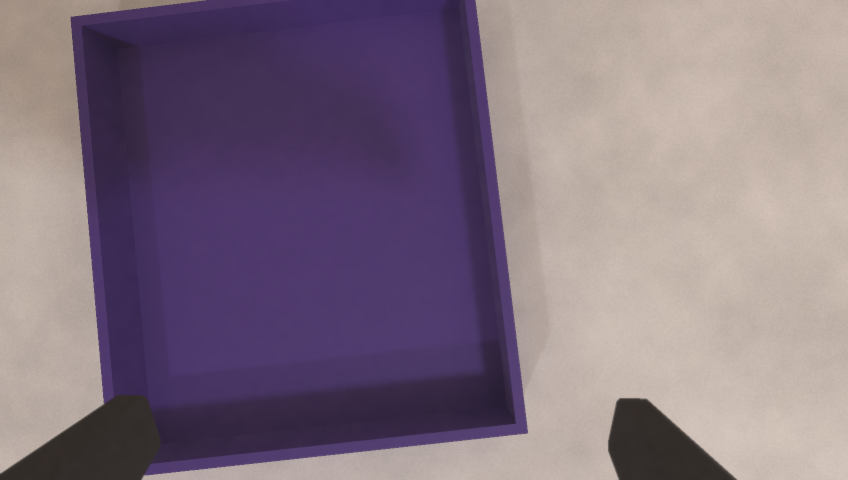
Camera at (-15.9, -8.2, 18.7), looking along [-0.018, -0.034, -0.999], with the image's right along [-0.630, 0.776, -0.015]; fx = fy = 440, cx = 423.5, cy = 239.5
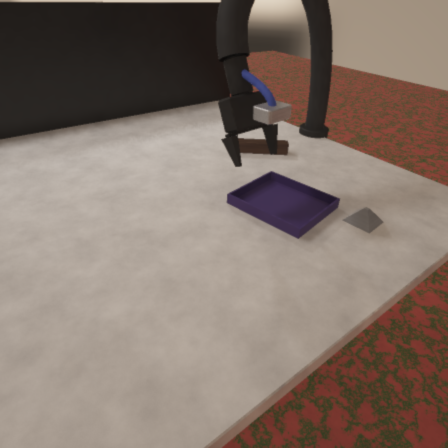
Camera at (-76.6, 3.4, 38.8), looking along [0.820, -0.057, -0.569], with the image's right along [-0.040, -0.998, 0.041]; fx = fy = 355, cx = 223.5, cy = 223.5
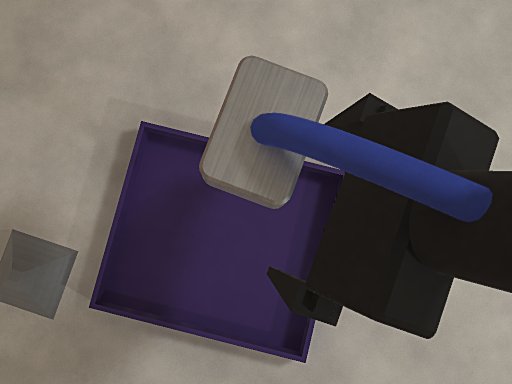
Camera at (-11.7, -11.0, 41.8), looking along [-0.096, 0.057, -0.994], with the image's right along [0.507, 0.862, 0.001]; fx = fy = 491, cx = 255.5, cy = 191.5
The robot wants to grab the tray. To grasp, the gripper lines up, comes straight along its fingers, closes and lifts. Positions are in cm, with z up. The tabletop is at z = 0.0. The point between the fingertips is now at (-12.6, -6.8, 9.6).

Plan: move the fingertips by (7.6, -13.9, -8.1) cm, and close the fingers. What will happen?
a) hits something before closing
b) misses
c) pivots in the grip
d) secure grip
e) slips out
d

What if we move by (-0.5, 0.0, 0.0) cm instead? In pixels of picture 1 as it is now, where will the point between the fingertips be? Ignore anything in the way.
(397, 400)

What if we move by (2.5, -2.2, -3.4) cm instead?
(277, 394)

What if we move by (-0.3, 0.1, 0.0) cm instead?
(395, 412)

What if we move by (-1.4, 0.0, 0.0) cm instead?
(423, 367)

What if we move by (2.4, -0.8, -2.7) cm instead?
(313, 433)
